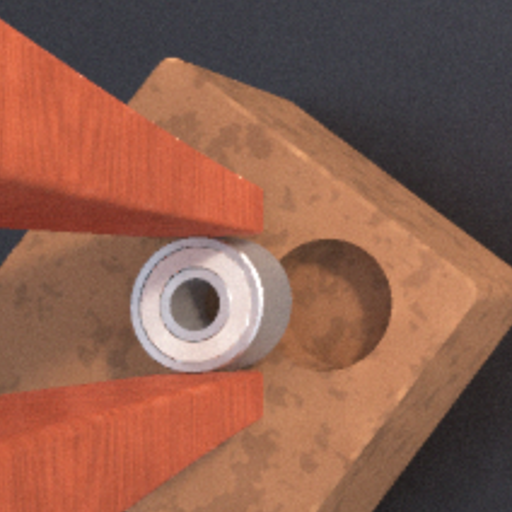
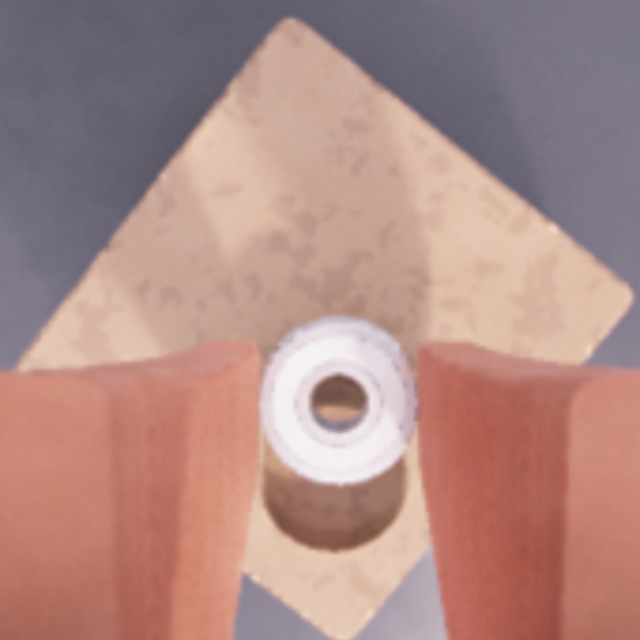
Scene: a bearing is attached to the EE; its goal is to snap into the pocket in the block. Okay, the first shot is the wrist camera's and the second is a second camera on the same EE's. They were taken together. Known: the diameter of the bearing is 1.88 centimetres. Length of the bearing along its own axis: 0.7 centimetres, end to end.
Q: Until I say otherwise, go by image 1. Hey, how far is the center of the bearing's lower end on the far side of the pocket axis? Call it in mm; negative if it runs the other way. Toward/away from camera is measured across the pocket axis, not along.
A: +12.4
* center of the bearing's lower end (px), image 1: (228,303)
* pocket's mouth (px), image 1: (326,304)
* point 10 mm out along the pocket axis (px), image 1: (289,306)
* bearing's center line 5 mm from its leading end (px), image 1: (204,304)
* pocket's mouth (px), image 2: (333,480)
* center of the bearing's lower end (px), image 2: (338,392)
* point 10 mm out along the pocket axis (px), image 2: (333,509)
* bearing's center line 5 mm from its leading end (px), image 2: (338,400)
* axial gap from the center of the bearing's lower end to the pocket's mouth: 3.3 mm
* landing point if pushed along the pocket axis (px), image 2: (338,385)
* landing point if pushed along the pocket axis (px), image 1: (242,303)

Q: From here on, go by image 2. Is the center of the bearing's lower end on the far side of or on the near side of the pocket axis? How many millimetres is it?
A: near side, 12.4 mm

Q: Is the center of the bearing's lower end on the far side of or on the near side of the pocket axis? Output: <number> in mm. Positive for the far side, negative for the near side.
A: -12.4
